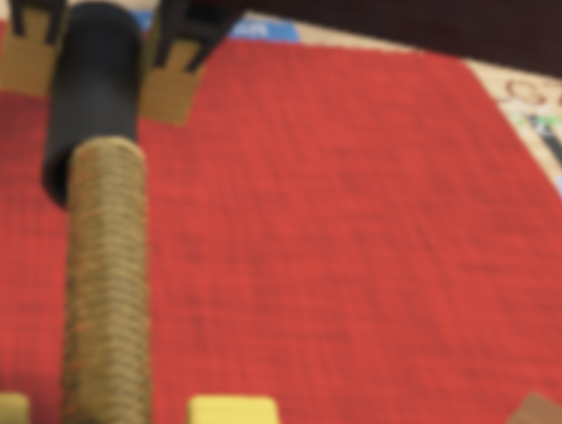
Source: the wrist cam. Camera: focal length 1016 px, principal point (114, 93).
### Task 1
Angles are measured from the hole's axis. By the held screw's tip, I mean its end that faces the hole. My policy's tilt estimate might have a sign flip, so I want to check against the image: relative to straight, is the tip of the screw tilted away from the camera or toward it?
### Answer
The tip is tilted toward the camera.

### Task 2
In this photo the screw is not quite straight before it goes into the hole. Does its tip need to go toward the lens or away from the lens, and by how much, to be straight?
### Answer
Away from the lens, 10.0°

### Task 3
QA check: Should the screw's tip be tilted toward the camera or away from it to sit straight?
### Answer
The tip should be tilted 10.0° away from the camera.

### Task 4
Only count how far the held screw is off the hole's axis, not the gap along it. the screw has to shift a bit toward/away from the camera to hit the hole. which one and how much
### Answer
away, 4 mm

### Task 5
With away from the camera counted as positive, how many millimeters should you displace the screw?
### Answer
4 mm

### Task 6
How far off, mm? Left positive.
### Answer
-2 mm
